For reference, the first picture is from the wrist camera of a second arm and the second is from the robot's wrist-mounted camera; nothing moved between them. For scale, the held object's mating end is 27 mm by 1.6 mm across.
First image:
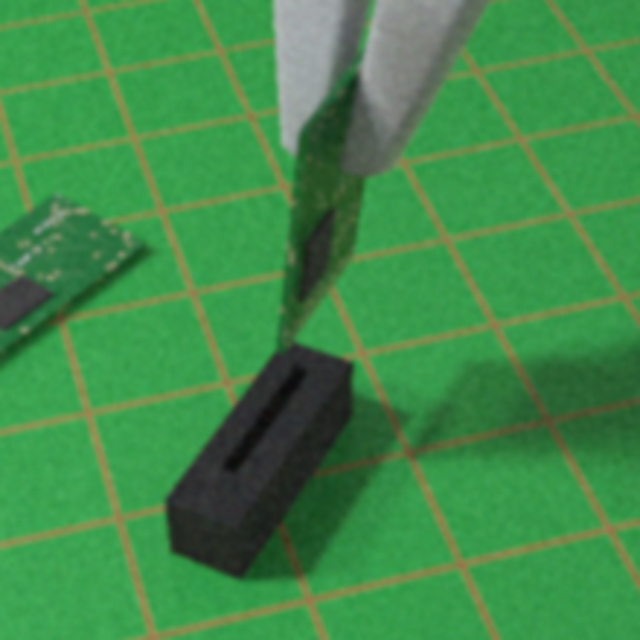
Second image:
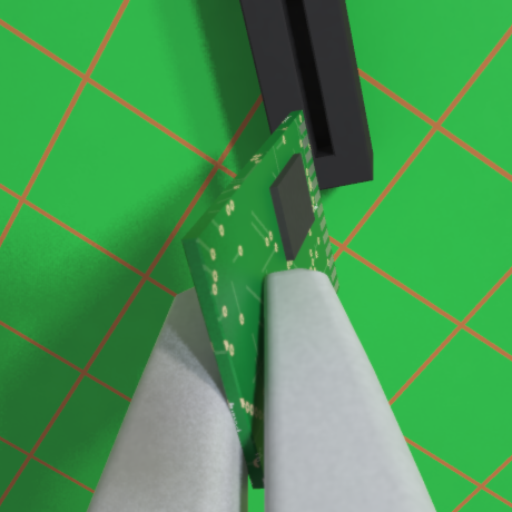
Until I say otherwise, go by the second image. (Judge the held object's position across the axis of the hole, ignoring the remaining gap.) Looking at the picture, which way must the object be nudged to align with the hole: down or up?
Up

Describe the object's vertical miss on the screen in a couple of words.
Too far down
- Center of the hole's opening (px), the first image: (267,416)
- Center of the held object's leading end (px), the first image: (315,303)
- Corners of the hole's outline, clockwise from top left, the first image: (296,363), (311,368), (236,473), (220,467)
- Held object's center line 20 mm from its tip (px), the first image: (326,218)
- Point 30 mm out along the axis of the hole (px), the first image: (263,286)
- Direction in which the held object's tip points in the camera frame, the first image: [-0.04, 0.58, 0.81]
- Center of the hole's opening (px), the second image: (305,66)
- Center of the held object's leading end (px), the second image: (316,202)
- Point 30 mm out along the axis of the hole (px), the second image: (285,115)
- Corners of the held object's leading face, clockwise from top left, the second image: (291,111), (302,109), (339,286), (329,287)
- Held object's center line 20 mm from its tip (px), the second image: (288,257)
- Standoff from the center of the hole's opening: 13 mm
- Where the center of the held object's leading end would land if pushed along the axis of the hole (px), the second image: (322,174)
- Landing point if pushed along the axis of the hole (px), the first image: (315,358)

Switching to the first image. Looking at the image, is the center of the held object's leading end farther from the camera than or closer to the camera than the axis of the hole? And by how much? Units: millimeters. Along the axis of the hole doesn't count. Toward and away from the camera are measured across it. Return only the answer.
15 mm farther

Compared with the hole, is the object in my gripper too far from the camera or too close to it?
It's too far from the camera.
